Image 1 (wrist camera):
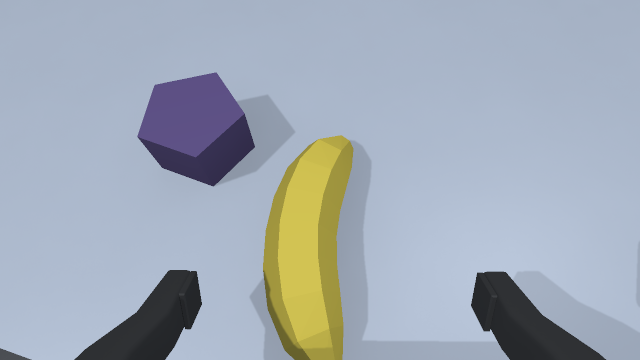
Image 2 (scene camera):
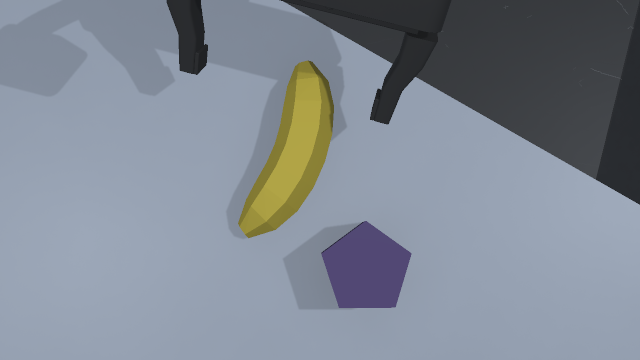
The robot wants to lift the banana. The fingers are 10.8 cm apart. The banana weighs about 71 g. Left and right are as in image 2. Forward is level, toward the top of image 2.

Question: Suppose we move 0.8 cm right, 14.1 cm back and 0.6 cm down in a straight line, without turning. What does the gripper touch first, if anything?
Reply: The pentagonal block
